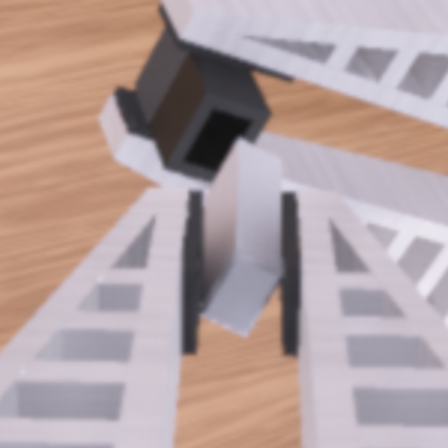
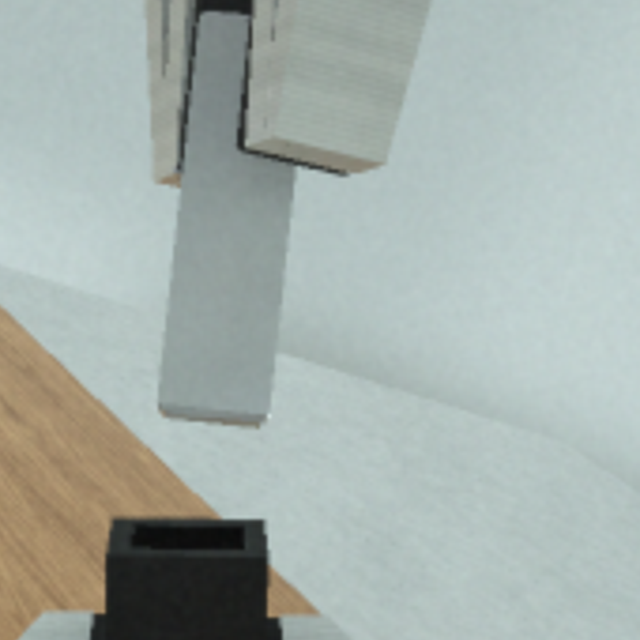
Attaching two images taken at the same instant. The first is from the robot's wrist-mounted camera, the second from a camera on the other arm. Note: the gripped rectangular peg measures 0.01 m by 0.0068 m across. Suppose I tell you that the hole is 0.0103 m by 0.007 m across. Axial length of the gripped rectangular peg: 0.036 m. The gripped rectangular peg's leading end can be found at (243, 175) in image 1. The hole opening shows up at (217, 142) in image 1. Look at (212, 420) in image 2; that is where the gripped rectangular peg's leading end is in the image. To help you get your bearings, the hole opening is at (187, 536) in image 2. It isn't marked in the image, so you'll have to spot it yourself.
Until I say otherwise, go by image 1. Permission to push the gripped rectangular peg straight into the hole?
Not yet. Swing the gripped rectangular peg's tail end 9 deg right and 18 deg away from the camera, pivoting on its tip. Move the gripped rectangular peg 1.6 mm left and 1.3 mm away from the camera. Then guide it straight in.
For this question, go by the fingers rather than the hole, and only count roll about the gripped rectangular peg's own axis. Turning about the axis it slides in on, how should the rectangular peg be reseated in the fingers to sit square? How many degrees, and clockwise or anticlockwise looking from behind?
27 degrees anticlockwise
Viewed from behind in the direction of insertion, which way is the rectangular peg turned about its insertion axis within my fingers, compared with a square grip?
Clockwise
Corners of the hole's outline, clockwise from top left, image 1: (213, 108), (253, 121), (222, 174), (182, 162)
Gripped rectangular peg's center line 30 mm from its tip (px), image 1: (241, 273)
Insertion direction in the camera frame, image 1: [-0.25, -0.59, 0.77]
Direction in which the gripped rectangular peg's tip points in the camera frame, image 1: [0.01, -0.40, 0.92]
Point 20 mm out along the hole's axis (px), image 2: (191, 321)
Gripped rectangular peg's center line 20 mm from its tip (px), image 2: (236, 200)
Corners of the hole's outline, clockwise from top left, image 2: (133, 524), (242, 525), (244, 549), (130, 547)
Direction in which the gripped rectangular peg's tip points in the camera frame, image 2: [-0.11, 0.99, -0.01]
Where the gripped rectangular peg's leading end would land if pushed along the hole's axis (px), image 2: (209, 537)
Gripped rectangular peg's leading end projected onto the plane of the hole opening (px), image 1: (225, 131)
